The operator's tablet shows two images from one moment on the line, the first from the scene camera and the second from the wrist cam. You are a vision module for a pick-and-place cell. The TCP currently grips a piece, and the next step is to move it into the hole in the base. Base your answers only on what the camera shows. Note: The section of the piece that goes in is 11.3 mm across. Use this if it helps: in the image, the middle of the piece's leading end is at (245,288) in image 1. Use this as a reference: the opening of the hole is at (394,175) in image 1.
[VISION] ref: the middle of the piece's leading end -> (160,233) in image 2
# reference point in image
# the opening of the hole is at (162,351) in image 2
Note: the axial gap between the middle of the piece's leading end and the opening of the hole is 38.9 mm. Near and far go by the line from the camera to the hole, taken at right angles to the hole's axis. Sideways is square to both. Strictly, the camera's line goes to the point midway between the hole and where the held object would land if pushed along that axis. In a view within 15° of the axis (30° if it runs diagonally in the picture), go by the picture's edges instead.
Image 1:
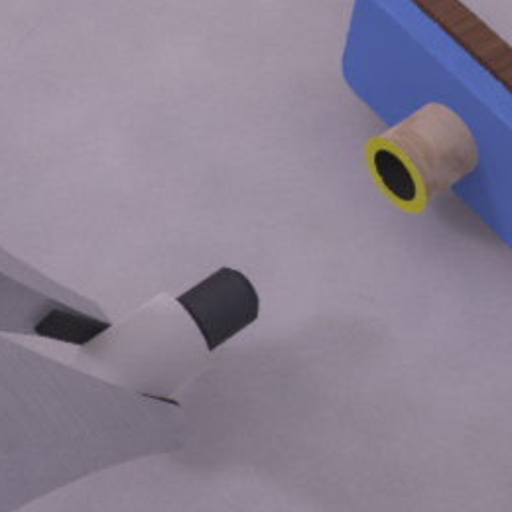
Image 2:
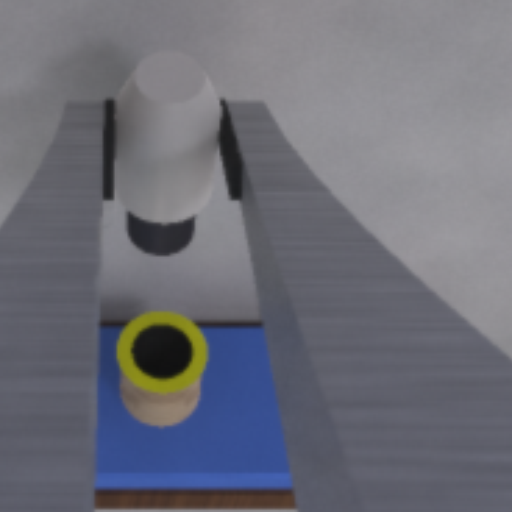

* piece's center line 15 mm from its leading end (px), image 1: (180,333)
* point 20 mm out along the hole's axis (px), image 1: (318,228)
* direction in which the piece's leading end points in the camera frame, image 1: [0.78, -0.46, 0.43]
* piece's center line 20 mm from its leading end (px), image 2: (164,159)
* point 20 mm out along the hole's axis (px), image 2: (165,294)
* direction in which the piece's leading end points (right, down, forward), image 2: [-0.01, 0.69, 0.72]
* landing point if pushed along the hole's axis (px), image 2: (154,350)
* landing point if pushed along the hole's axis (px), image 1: (400,180)
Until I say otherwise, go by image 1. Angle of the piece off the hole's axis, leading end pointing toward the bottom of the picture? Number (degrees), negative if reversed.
1
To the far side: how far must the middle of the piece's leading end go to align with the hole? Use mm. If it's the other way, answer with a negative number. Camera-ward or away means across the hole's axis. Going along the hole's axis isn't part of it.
0.4
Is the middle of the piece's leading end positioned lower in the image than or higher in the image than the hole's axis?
lower
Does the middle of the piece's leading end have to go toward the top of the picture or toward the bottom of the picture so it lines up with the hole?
up
